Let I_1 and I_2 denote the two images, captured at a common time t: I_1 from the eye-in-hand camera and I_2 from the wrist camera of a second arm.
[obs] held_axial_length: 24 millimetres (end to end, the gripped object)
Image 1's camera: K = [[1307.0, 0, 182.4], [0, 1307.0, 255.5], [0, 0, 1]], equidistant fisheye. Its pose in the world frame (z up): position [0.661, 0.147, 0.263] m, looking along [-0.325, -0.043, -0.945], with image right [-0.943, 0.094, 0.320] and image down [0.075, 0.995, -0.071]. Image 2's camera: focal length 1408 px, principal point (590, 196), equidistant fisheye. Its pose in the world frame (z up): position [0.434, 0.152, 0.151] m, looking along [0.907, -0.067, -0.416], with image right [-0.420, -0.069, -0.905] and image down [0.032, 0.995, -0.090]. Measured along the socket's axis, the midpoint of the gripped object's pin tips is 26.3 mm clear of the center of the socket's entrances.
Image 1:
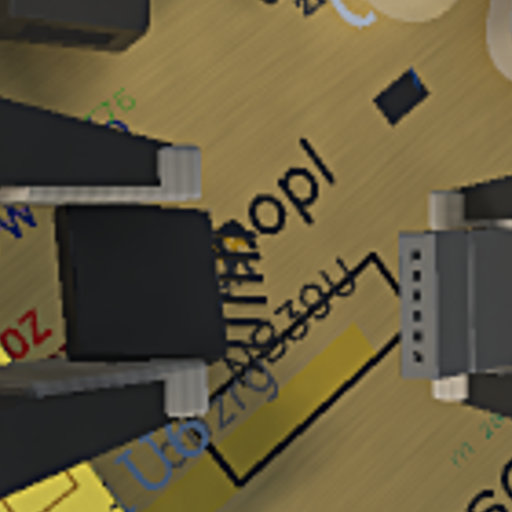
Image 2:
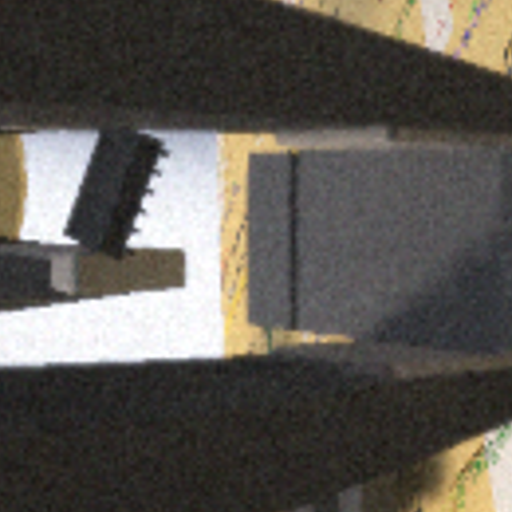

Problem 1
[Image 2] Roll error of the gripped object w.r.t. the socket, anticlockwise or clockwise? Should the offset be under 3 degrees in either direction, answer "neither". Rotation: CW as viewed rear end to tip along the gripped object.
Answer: Anticlockwise
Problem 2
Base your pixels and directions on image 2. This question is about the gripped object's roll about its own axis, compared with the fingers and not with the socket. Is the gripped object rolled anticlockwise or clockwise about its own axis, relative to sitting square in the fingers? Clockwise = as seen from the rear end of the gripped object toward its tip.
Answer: Anticlockwise
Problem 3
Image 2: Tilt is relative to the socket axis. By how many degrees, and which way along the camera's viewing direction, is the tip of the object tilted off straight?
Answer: 14° toward the camera
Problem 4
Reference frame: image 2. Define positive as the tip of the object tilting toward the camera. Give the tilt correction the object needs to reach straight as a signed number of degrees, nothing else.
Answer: -14
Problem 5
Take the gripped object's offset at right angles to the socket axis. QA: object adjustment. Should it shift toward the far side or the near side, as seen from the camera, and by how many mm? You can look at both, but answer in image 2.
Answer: Near side, 2 mm
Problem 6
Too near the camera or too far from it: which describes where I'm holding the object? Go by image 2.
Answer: Too far from it.
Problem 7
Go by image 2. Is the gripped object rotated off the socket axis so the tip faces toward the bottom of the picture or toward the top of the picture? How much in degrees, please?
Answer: 6 degrees down
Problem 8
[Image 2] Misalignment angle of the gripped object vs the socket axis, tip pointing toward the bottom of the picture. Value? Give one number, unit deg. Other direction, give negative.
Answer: 6
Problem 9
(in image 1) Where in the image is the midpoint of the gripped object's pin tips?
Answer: (263, 290)
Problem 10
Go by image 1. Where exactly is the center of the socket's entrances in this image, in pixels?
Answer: (416, 305)
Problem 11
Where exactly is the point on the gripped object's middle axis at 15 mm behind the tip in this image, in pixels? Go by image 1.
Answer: (144, 283)
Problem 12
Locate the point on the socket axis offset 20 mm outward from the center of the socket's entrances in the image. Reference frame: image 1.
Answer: (314, 317)
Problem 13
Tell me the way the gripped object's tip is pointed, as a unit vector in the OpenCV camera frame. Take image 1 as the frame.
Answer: [0.85, 0.06, 0.52]
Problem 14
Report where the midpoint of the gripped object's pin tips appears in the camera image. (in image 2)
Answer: (148, 202)
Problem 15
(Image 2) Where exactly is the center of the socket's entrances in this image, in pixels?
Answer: (264, 237)
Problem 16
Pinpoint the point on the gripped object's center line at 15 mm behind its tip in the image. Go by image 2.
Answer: (112, 190)
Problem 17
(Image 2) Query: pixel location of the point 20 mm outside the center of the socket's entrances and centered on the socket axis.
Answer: (162, 232)
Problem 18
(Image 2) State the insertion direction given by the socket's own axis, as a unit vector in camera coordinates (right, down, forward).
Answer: [0.78, 0.01, -0.63]
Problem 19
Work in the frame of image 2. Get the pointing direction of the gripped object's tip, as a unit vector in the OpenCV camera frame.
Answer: [0.60, 0.11, -0.79]
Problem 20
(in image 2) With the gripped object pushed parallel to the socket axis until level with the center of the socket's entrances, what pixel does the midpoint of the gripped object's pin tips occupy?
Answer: (280, 206)
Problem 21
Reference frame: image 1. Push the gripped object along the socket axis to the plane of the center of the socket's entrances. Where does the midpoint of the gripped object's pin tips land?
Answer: (402, 278)
